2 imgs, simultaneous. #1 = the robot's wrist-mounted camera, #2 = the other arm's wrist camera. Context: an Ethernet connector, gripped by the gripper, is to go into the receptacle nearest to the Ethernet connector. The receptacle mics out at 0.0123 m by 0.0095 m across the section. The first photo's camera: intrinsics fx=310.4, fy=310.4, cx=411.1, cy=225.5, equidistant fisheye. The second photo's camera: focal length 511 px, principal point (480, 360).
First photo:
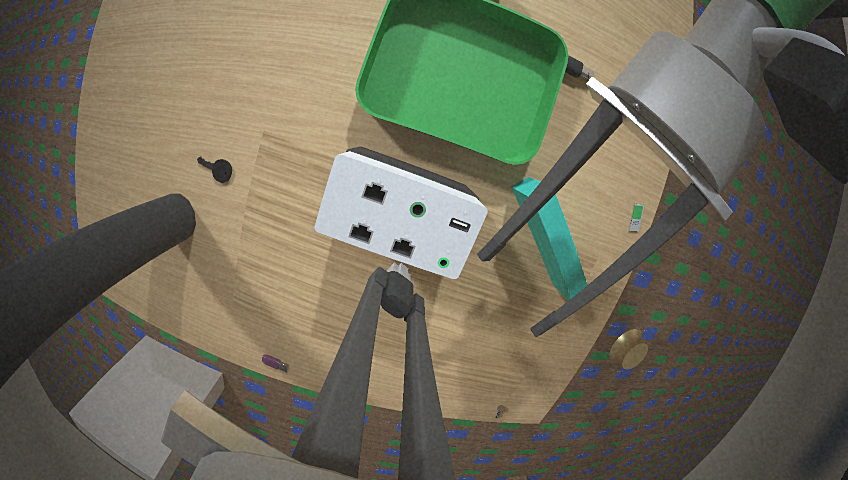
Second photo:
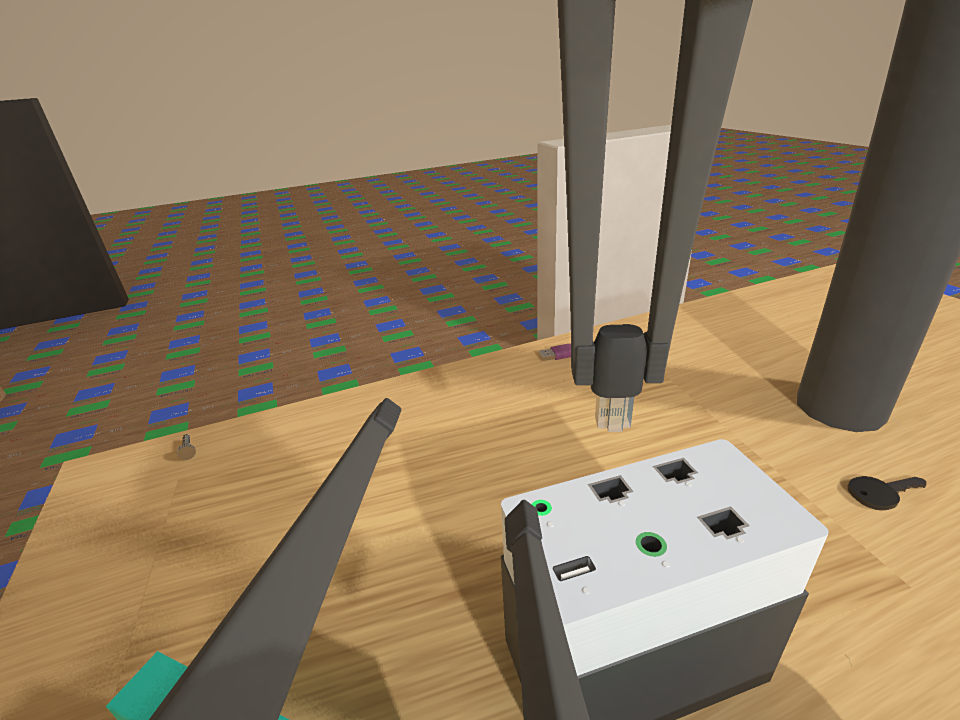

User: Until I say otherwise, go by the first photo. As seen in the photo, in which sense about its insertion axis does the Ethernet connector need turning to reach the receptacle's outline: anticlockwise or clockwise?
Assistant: anticlockwise
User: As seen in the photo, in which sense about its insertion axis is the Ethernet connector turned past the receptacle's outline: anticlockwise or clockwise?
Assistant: clockwise
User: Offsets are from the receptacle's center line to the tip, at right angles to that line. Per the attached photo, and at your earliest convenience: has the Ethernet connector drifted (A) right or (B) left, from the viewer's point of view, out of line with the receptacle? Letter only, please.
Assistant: B
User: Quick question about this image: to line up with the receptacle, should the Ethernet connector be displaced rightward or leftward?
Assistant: It should be displaced rightward.
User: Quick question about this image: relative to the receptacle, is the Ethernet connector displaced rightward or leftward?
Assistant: It's displaced leftward.
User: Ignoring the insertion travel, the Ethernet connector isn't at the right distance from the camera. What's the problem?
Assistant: It's too far from the camera.
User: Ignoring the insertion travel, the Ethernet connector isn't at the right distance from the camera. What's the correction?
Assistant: Bring it closer to the camera.
